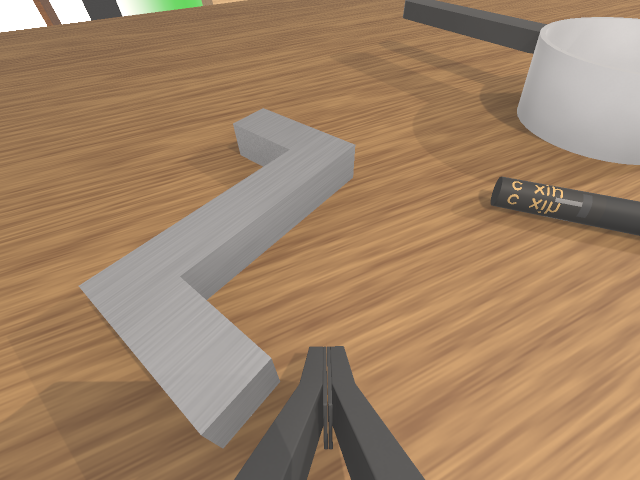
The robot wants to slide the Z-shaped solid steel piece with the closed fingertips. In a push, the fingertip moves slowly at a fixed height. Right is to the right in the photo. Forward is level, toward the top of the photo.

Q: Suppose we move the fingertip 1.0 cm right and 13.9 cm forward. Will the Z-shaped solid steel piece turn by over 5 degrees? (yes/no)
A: yes

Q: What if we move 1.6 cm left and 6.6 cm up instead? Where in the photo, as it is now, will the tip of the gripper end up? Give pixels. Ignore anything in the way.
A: (240, 239)
